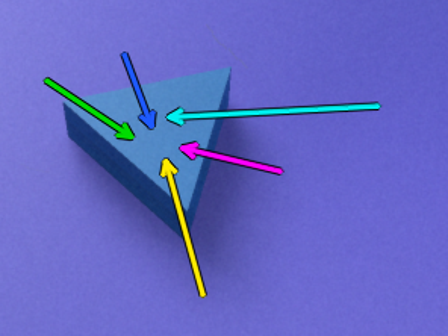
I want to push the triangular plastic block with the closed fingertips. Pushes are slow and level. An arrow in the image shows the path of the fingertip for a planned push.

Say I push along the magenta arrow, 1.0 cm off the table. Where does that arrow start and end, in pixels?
From (280, 171) to (182, 148)

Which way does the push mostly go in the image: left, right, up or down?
left

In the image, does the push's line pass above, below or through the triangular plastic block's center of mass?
Through it

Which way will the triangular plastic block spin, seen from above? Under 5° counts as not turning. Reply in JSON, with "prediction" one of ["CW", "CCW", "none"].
{"prediction": "none"}
